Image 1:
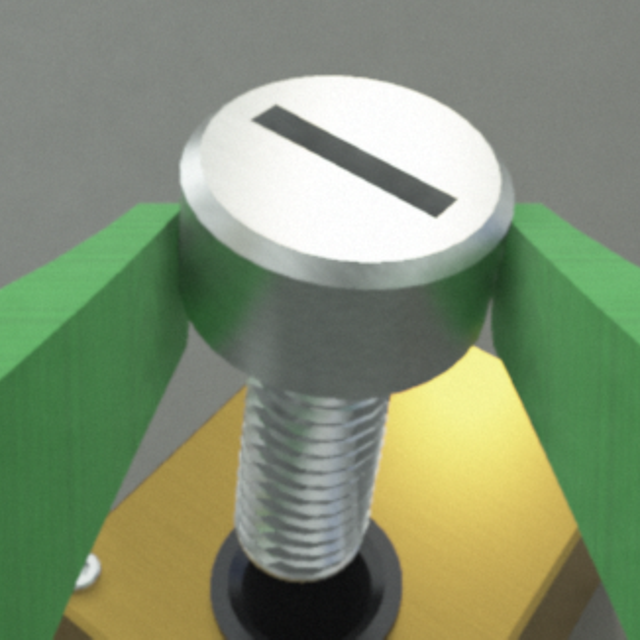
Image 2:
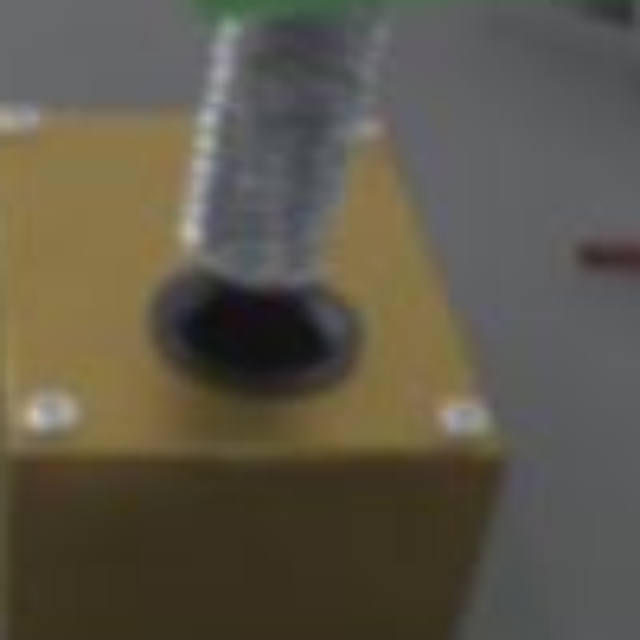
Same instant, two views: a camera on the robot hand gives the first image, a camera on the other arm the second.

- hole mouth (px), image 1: (306, 578)
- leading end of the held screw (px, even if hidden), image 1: (299, 524)
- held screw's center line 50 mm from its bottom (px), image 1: (334, 280)
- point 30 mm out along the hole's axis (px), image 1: (303, 453)
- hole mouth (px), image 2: (257, 321)
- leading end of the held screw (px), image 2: (253, 250)
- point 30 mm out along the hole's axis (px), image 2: (284, 135)
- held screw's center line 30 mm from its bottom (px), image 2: (297, 51)
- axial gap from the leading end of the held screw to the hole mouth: 11 mm
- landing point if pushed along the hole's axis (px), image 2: (243, 317)
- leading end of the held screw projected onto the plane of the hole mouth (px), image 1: (301, 568)

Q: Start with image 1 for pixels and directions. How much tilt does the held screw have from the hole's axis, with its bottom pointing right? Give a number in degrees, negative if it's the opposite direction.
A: -6

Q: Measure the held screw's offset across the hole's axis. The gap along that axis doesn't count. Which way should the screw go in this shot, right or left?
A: It should go right.

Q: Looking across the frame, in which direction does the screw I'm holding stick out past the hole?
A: To the left.

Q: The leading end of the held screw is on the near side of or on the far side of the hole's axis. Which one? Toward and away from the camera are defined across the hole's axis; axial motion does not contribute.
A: far side
